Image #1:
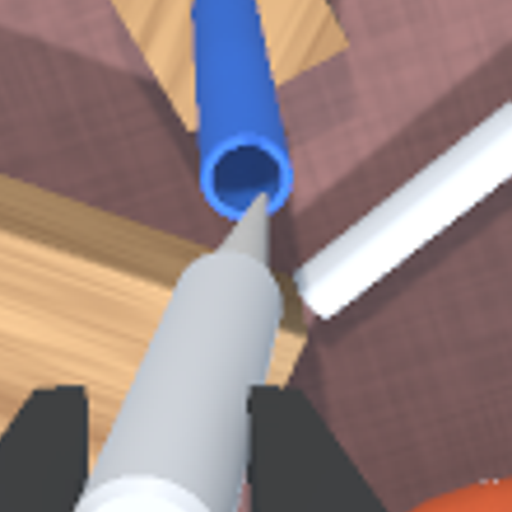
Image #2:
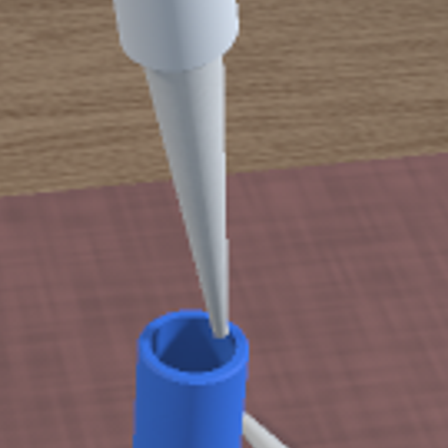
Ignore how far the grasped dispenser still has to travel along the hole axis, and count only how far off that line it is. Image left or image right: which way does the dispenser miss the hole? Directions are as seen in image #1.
Image right

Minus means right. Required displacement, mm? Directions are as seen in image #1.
2 mm

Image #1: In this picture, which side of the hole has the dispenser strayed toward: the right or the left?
It has strayed toward the right.

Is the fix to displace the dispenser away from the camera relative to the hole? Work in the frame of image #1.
No

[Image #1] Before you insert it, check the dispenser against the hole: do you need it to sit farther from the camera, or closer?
Closer

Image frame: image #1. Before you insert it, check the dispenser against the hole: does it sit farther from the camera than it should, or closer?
Farther

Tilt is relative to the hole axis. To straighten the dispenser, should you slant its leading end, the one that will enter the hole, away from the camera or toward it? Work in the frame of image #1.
toward

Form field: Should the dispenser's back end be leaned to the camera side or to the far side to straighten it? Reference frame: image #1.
The back end should be leaned 9° to the far side.

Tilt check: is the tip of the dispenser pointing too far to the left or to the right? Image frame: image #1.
right

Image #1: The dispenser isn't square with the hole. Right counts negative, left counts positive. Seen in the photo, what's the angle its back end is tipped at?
7°

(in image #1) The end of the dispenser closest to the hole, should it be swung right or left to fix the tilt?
It should be swung left.
